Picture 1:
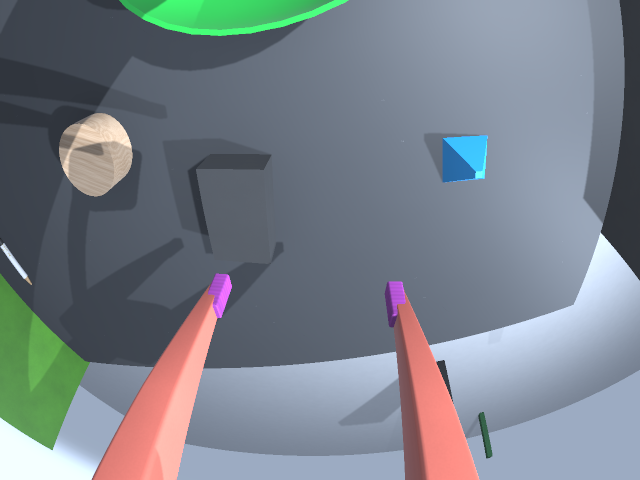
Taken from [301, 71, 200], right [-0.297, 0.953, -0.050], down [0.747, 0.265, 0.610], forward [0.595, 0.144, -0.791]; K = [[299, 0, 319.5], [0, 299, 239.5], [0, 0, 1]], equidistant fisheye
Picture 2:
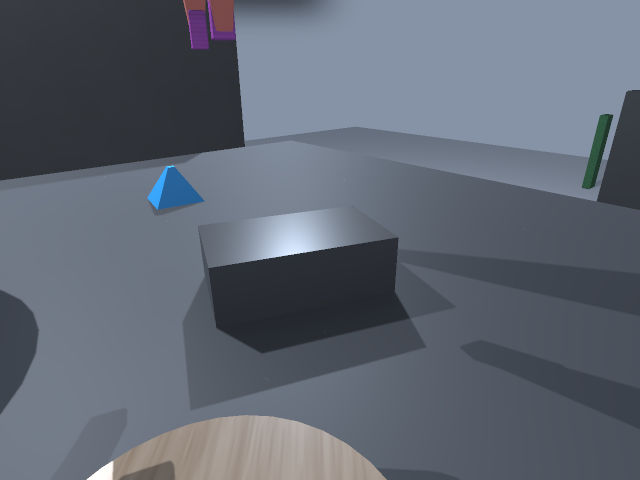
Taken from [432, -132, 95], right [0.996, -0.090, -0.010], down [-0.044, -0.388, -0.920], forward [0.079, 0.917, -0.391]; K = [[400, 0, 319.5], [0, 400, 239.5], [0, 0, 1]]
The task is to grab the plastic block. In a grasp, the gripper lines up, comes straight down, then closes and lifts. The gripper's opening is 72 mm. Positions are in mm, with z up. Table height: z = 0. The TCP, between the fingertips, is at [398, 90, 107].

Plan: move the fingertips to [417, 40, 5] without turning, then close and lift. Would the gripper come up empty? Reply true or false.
false

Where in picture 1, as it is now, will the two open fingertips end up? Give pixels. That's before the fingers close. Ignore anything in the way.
[204, 185] and [294, 185]

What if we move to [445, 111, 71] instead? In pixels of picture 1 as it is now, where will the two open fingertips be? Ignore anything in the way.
[269, 296] and [377, 300]

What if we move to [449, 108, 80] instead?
[260, 309] and [370, 314]

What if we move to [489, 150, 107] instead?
[302, 382] and [401, 384]

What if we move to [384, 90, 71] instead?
[252, 215] and [388, 219]
